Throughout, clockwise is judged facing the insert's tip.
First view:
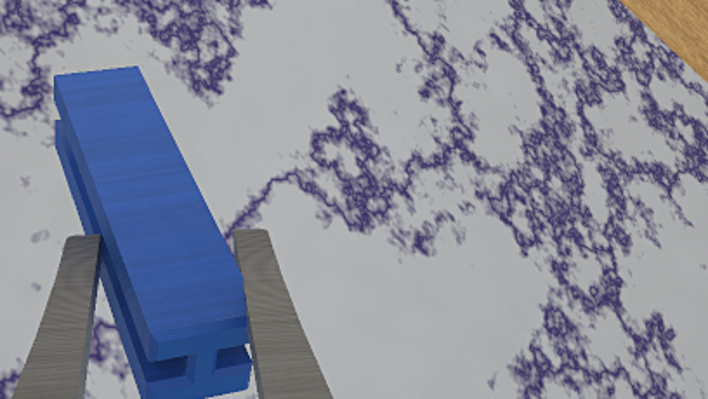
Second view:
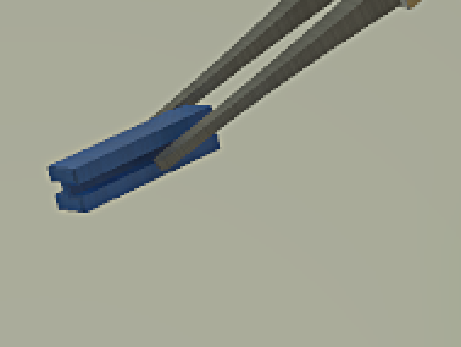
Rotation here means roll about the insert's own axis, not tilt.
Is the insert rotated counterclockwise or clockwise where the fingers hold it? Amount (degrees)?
counterclockwise, 6°
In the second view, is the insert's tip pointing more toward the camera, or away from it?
toward
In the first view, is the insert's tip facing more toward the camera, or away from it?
away
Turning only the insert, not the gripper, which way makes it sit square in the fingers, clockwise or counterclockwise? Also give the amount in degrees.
clockwise, 6°
